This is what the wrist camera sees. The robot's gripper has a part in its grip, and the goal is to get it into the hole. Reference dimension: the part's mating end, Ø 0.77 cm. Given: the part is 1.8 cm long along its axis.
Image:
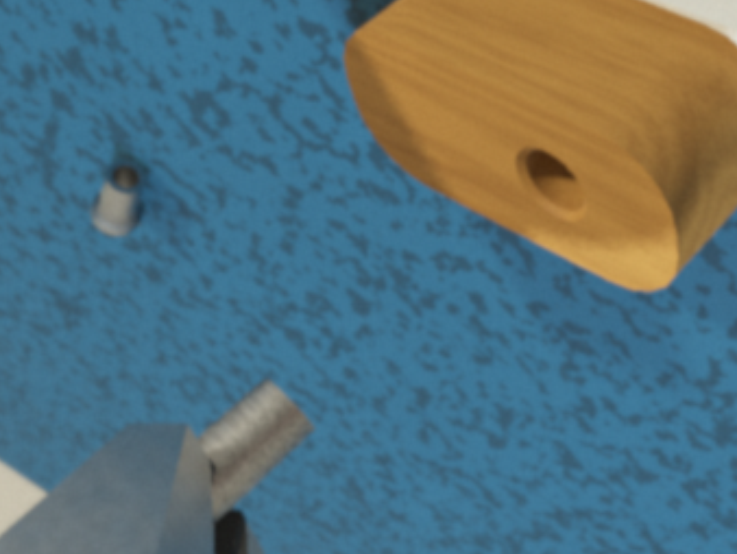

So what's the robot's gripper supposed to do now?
Tilt the part's back end 9.8 deg closer to the camera, pivoting on its tip. Move the part 2.3 mm down in the image and 1.8 mm closer to the camera. Then push it straight in.
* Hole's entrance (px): (550, 184)
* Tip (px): (289, 403)
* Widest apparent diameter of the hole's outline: 77 px
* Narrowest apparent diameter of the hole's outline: 39 px
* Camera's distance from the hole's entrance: 14.7 cm
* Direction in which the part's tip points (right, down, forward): [0.66, -0.68, 0.32]
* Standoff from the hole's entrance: 41.3 mm
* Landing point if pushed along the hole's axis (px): (532, 176)
